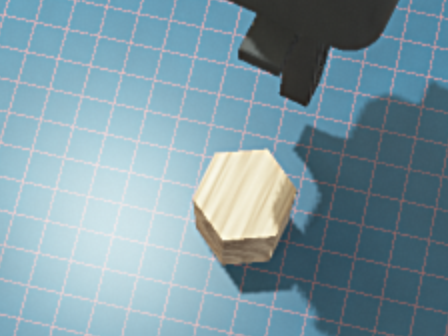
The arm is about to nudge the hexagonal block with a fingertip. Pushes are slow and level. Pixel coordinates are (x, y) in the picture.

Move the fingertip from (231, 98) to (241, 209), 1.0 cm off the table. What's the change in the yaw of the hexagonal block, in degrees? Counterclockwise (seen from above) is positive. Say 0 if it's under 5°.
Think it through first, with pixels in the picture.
In the picture, it goes mostly down.
The center of mass is at (243, 210). Projected to the push's height, it's at (242, 217).
The push's line passes through the center of mass.
Pushing down, through the center of mass, slides it with almost no turn.
Answer: 0
